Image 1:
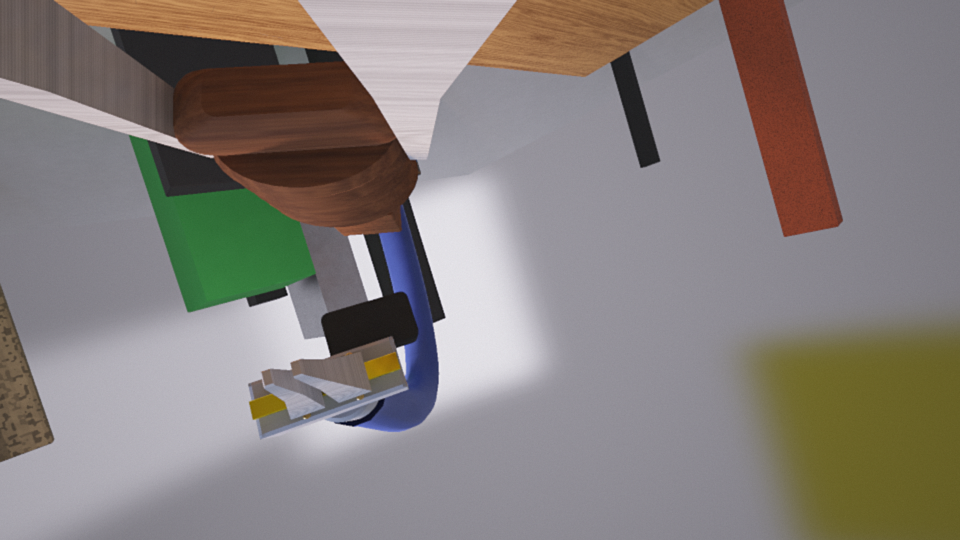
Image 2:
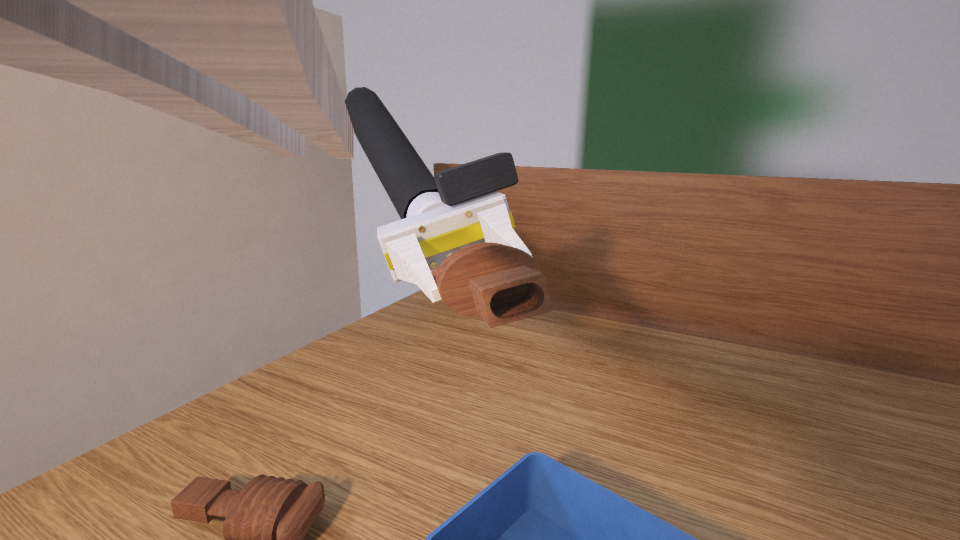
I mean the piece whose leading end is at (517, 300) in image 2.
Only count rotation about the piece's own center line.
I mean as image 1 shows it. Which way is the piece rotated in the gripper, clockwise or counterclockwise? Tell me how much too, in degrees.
counterclockwise, 5°
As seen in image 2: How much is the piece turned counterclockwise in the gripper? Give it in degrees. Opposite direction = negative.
-5
